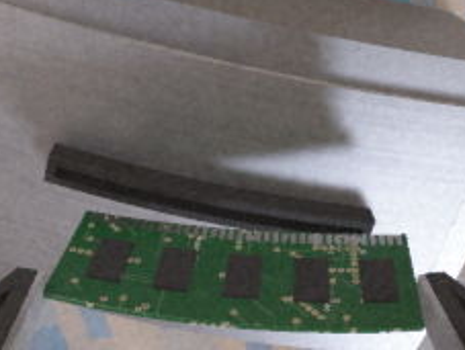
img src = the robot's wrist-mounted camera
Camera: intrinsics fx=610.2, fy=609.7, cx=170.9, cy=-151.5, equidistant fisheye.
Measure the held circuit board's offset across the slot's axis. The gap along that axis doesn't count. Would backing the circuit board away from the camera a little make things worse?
Yes
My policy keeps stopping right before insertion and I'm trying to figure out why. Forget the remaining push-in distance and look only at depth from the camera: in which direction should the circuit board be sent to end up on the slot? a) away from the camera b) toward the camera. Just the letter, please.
b
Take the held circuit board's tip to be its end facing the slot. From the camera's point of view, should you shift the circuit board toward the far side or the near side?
The near side
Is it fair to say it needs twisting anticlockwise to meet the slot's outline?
No
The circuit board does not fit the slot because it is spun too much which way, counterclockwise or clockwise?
counterclockwise
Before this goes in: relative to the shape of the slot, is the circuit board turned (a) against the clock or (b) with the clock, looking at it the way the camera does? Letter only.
a
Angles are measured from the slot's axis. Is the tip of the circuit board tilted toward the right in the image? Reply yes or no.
yes
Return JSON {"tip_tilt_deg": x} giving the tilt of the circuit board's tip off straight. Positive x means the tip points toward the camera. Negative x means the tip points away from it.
{"tip_tilt_deg": 5}
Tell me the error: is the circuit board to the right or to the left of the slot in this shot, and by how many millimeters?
To the right, 7.4 millimeters
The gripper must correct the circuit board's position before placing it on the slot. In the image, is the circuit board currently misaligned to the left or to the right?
To the right
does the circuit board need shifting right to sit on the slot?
no
